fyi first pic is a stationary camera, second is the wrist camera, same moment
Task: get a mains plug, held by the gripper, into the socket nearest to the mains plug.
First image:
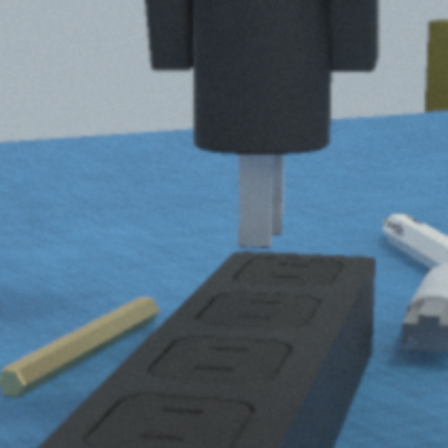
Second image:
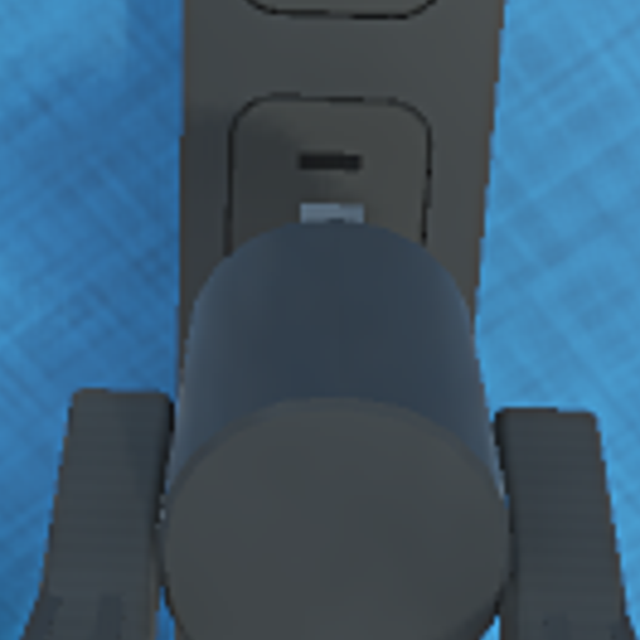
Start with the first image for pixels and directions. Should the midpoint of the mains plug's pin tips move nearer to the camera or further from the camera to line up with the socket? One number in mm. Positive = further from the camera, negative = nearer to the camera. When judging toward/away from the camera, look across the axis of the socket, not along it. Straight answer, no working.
-0.2
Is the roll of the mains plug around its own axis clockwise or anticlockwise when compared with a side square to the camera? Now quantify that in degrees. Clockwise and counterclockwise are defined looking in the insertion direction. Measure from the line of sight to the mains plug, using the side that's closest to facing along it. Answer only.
10 degrees clockwise
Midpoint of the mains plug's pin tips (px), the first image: x=260, y=241
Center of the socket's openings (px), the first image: x=259, y=309
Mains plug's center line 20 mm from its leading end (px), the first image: x=262, y=140
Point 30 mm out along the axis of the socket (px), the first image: x=261, y=160
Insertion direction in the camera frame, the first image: [0.01, 0.97, 0.26]
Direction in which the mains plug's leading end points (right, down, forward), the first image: [0.02, 0.97, 0.25]
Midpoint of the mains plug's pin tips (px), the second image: x=328, y=266
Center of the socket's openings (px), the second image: x=326, y=215
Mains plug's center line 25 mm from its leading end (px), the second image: x=330, y=383
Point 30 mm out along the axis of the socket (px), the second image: x=329, y=339
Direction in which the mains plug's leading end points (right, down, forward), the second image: [0.04, -0.39, 0.92]
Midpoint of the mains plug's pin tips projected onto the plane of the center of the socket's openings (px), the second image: x=326, y=213
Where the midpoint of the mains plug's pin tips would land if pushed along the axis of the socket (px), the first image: x=259, y=309
